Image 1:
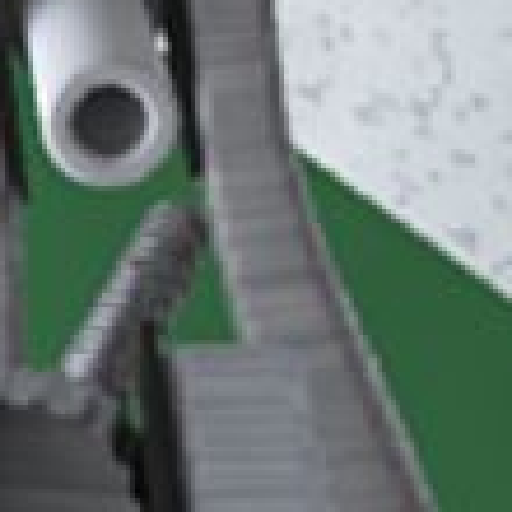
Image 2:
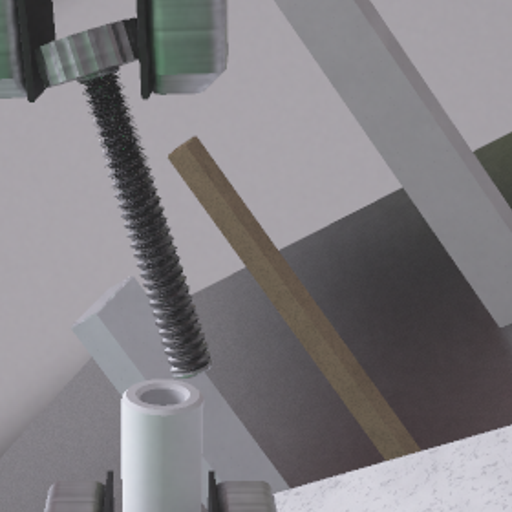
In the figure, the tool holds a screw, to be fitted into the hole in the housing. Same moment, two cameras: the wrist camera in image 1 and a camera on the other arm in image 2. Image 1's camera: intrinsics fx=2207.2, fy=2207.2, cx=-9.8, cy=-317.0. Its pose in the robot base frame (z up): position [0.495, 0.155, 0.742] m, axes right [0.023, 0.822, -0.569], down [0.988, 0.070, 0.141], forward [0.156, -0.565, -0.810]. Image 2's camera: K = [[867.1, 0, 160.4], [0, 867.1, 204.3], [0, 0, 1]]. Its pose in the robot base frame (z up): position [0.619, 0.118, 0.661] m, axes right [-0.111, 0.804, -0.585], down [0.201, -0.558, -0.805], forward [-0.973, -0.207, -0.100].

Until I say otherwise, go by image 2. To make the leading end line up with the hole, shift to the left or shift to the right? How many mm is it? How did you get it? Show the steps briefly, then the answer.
Leading end at (193, 370), hole at (162, 393)
Gap along the axis ≈ 4.6 mm
Pushed straight in, it lands at (192, 417)
Its miss has a component of 29.8 px to the right
Scale that way ≈ 10.56 px/mm
Offset = 29.8 / 10.56 = 2.8 mm
=> left, 2.8 mm
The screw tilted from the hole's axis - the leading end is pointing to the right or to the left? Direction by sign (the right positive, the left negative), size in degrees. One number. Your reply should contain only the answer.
18
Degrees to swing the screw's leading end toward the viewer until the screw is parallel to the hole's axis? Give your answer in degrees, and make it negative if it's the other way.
-3
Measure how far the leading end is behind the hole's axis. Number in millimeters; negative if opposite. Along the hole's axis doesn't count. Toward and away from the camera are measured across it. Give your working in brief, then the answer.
Image 2: leading end at (193, 370), hole at (162, 393)
Image 1: leading end at (177, 233), hole at (111, 123)
Let g be the gap along the axis, d the offset away from image 2's camera, and s the offset to the right in image 2
s ≈ 2.8 mm
In image 2 it looks 2.1 mm out along the axis: 0.91 g + 0.41 d - 0.01 s = 2.1
In image 1 it looks 6.7 mm out along the axis: 0.35 g - 0.93 d + 0.12 s = 6.7
Solving: g = 4.6 mm, d = -5.1 mm
=> -5.1
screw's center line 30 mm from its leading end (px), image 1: (39, 491)
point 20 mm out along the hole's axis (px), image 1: (146, 267)
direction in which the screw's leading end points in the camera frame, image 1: [0.28, -0.14, 0.95]
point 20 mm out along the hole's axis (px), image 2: (164, 192)
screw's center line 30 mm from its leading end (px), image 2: (90, 49)
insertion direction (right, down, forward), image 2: [-0.01, 0.98, 0.20]
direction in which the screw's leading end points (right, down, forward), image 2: [0.30, 0.94, 0.14]
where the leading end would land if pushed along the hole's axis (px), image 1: (168, 201)
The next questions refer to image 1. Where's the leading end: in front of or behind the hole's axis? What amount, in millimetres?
behind, 5.5 mm
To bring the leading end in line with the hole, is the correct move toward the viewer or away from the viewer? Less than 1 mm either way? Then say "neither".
toward
